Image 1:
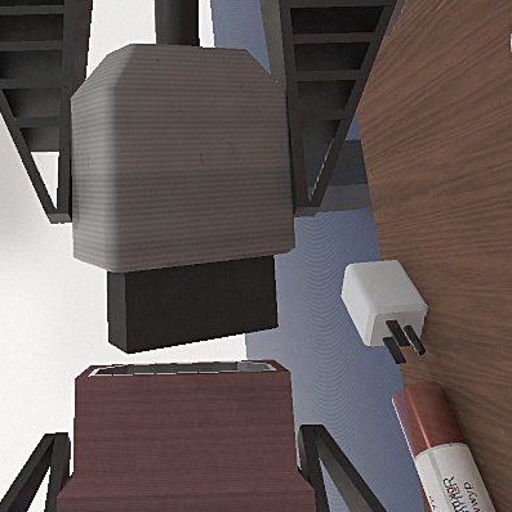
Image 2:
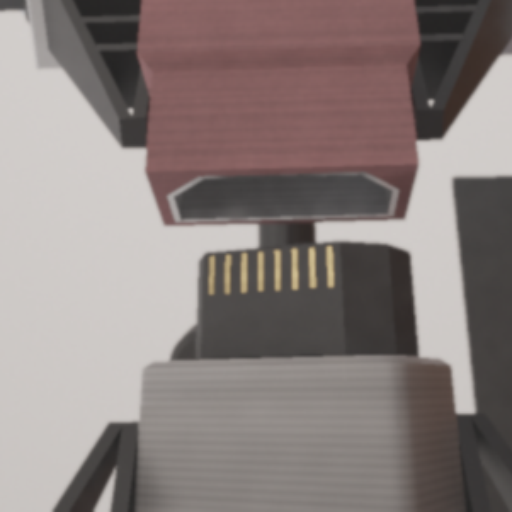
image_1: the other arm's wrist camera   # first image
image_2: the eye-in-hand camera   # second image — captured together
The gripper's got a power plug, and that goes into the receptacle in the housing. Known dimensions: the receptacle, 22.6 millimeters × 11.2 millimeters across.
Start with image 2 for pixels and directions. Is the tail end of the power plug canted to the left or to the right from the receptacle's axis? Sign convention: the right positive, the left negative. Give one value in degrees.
-1
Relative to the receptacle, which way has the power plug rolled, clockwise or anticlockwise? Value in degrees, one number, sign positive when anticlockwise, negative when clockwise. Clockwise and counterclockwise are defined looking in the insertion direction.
27
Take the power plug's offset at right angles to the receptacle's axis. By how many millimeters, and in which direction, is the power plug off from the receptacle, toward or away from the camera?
3.1 mm away from the camera
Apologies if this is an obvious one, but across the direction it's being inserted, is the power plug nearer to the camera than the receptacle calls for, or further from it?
further
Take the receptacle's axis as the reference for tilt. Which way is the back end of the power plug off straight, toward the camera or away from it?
Away from the camera, by 10°.
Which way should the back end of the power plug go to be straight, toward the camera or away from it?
Toward the camera, by 10°.
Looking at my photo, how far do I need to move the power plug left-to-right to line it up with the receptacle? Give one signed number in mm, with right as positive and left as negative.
-0.8 mm
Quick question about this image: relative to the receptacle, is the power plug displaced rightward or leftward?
It's displaced rightward.
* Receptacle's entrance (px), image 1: (182, 368)
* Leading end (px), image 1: (187, 332)
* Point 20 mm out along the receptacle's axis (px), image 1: (178, 217)
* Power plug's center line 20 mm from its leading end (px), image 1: (181, 180)
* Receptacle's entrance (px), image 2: (283, 197)
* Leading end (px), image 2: (293, 252)
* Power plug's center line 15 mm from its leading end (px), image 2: (296, 422)
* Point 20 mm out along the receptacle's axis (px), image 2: (289, 419)
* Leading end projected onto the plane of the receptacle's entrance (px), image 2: (291, 208)
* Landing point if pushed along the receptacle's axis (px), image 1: (189, 370)
